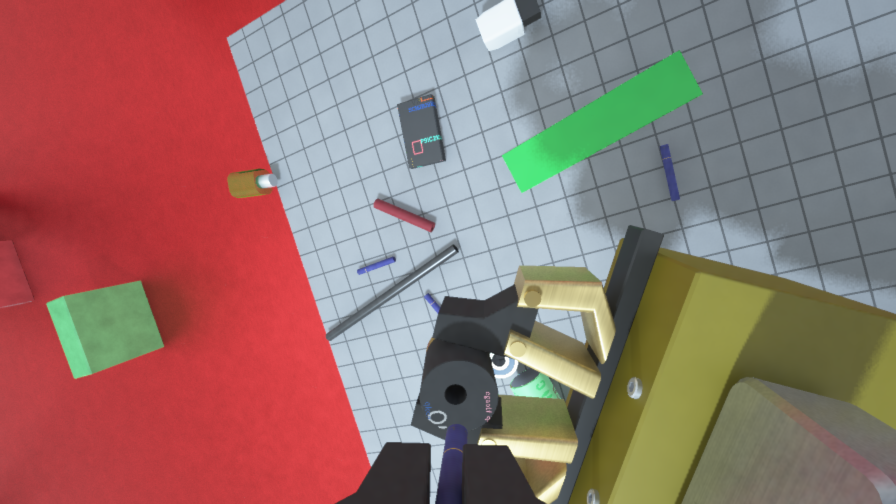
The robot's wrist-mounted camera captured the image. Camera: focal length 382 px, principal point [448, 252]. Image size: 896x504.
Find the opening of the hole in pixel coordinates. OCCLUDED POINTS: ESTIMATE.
[455, 394]

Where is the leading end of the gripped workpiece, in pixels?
[457, 432]

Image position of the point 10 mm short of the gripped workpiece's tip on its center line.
[453, 466]

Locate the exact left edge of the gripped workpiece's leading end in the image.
[446, 432]

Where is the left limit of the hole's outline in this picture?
[444, 394]

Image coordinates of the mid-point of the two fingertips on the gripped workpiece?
[445, 491]

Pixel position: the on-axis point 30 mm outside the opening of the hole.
[456, 478]

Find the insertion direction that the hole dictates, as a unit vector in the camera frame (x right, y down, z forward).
[0.01, -0.17, 0.98]

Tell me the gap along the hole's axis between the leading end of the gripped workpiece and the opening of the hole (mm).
20

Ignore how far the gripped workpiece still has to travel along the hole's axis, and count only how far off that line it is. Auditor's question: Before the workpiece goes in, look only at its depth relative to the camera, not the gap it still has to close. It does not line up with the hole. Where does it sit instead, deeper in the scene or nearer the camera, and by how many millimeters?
Nearer the camera, 3 mm

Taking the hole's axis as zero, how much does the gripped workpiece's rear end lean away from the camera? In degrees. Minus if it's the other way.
1

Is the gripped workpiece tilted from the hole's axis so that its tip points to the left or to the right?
right
